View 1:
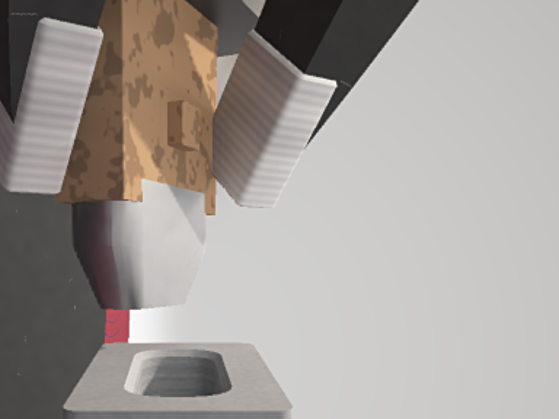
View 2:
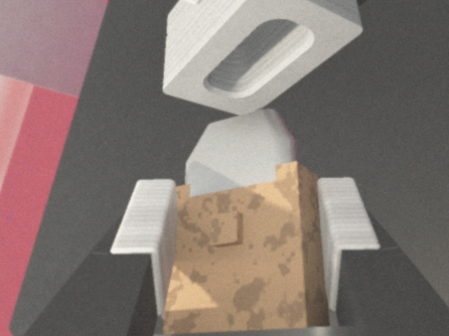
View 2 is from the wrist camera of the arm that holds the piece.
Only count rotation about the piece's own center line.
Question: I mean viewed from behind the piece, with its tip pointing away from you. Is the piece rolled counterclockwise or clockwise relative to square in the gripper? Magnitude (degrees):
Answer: 31 deg counterclockwise
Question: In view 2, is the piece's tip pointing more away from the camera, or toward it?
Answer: away
